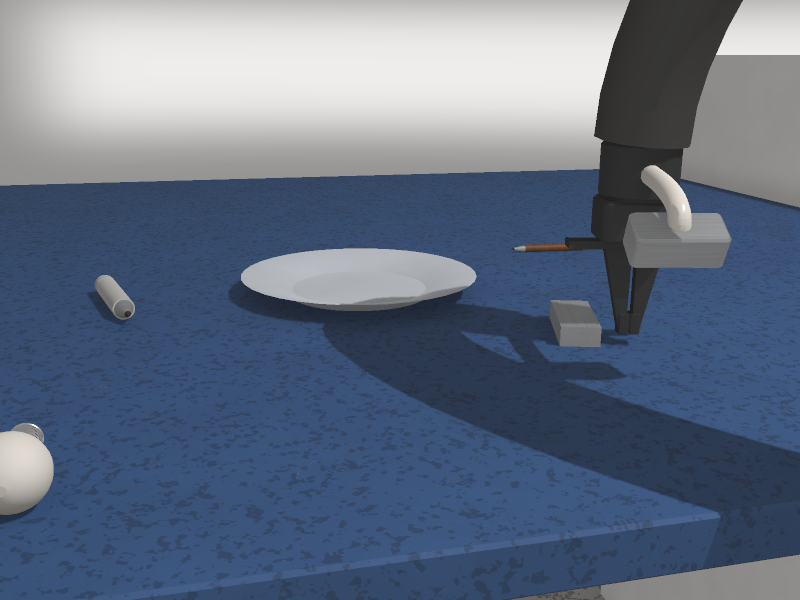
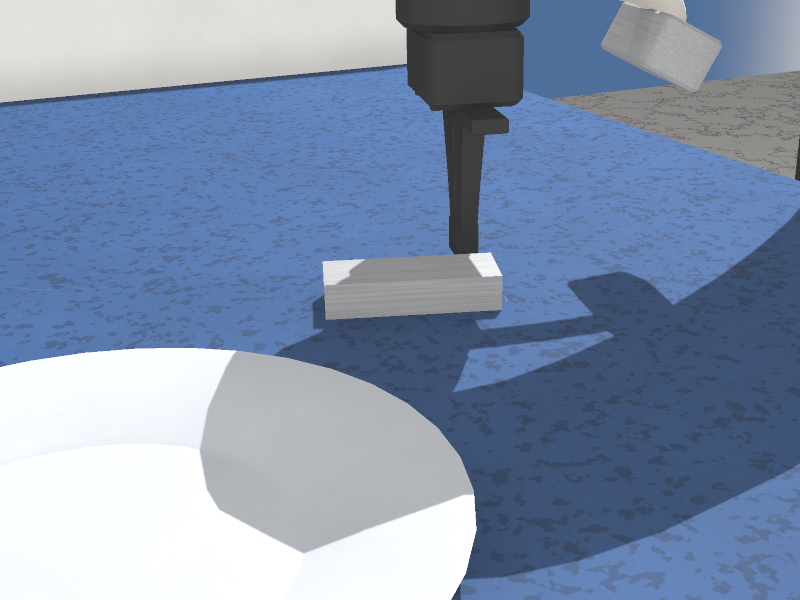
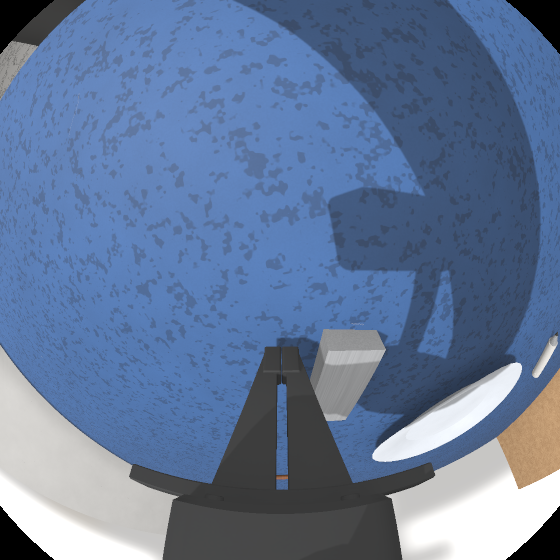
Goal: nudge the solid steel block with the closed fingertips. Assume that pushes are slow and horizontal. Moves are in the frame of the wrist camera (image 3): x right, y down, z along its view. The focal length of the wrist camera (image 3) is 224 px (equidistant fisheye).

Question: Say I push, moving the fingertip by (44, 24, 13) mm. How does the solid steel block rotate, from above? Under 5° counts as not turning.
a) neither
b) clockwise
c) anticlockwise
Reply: b

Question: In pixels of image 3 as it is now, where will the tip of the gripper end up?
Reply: (356, 381)
